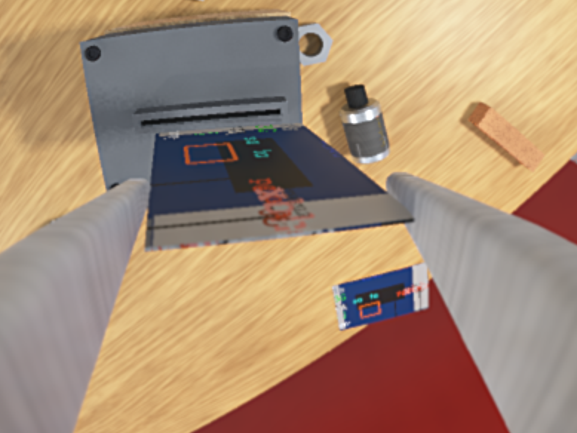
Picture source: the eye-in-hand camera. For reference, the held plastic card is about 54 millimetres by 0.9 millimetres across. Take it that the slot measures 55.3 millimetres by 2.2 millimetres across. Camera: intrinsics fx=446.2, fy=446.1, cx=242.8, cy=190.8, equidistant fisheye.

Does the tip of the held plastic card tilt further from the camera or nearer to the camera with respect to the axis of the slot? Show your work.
Tip at (229, 128)
50 mm back along its center line: (255, 172)
If it were straight, that would be at (225, 183)
The difference has a component of 14.0 px nearer to the camera
At about 3.57 px/mm, that's 14.0 / 3.57 = 3.9 mm
Its tail end leans asin(3.9 / 50) = 4° that way, so its tip points further from the camera
Final answer: further

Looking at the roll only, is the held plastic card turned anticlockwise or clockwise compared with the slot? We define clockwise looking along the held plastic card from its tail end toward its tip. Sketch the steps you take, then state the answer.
Across its tip, its midline runs from (159, 134) to (297, 124)
Matched to the slot, that would run from (159, 137) to (297, 121)
So it's rolled about 3° clockwise
Final answer: clockwise

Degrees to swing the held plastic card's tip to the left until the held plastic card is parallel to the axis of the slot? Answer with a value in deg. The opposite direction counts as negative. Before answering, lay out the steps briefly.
Tip at (229, 128)
50 mm back along its center line: (255, 172)
If it were straight, that would be at (225, 183)
The difference has a component of 27.6 px to the right
At about 3.86 px/mm, that's 27.6 / 3.86 = 7.2 mm
Its tail end leans asin(7.2 / 50) = 8° that way, so its tip points to the left
Final answer: -8
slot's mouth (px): (209, 117)
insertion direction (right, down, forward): [-0.01, -0.41, 0.91]
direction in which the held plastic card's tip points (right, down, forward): [-0.16, -0.36, 0.92]
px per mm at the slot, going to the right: 2.6
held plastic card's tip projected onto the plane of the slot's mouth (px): (230, 119)
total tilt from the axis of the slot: 9 degrees
